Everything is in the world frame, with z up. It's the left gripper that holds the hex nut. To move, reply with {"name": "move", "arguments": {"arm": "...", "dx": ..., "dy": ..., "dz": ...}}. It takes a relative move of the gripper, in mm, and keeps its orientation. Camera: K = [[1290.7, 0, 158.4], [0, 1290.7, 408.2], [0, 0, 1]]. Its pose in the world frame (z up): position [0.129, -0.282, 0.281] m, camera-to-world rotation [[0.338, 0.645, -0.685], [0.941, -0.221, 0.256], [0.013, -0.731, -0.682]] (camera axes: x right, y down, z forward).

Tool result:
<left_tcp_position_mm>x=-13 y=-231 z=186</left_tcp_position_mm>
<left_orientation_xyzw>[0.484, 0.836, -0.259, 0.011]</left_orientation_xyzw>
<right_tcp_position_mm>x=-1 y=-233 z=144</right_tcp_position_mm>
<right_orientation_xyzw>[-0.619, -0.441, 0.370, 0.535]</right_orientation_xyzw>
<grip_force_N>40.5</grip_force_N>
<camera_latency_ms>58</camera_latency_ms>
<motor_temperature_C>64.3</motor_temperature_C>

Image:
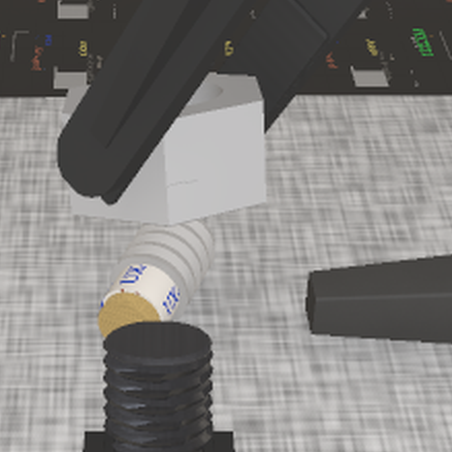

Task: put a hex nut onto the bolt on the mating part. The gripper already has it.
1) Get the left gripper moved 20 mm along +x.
{"name": "move", "arguments": {"arm": "left", "dx": 20, "dy": 0, "dz": 0}}
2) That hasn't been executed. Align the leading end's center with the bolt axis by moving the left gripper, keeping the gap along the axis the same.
{"name": "move", "arguments": {"arm": "left", "dx": 1, "dy": -2, "dz": 1}}
